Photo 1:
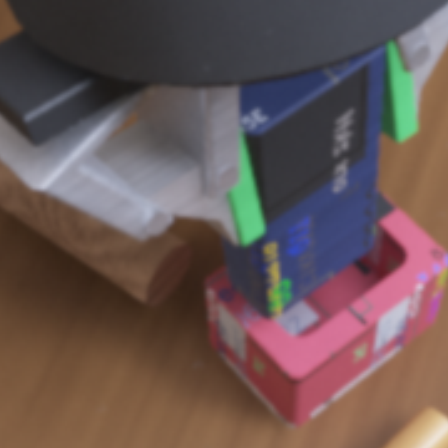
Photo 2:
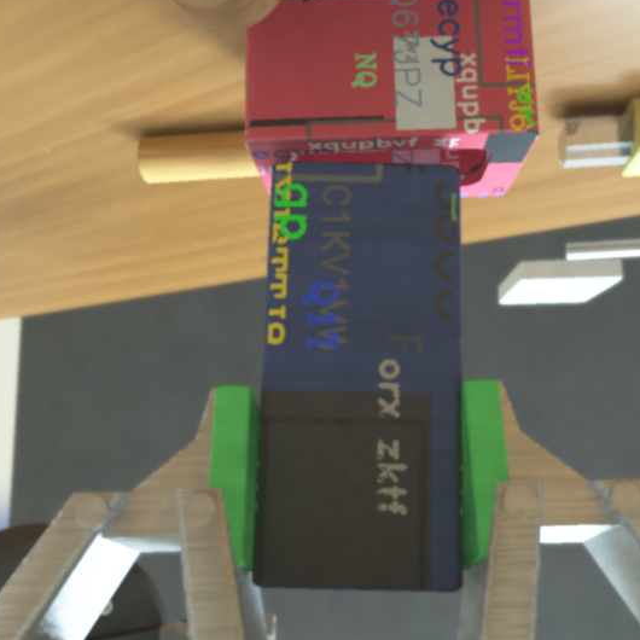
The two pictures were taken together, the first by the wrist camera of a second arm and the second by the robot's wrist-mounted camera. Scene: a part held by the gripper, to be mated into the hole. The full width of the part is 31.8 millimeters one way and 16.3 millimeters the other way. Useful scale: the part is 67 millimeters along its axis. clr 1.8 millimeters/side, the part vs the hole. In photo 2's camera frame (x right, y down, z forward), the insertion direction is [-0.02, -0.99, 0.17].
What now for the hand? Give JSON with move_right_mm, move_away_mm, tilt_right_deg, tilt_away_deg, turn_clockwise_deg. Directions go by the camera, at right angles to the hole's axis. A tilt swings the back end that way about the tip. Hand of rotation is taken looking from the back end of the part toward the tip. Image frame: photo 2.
{"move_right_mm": 4.3, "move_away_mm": 4.7, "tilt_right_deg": 3, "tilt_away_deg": 1, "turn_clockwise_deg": -1}
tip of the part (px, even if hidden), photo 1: x=301, y=261
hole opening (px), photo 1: x=328, y=270
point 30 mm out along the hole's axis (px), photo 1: x=336, y=193
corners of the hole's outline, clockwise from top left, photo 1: x=240, y=284, x=357, y=201, x=415, y=256, x=298, y=344
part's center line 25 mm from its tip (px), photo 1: x=298, y=197
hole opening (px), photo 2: x=389, y=171
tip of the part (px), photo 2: x=365, y=178
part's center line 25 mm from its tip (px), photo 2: x=362, y=318
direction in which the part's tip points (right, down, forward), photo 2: [0.02, -0.98, 0.19]
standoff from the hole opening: 3 mm
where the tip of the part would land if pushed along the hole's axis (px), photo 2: x=365, y=163
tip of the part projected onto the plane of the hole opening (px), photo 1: x=300, y=268
